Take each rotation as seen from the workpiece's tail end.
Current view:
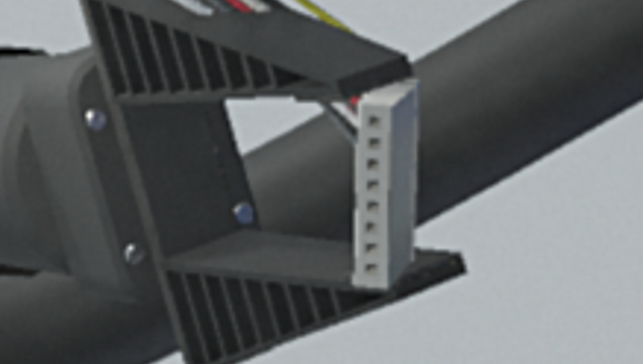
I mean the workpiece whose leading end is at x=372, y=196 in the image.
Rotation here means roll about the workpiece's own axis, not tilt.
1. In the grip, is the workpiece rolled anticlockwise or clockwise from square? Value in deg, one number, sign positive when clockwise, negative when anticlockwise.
-17

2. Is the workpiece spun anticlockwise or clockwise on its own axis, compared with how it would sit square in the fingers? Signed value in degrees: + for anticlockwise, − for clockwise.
17
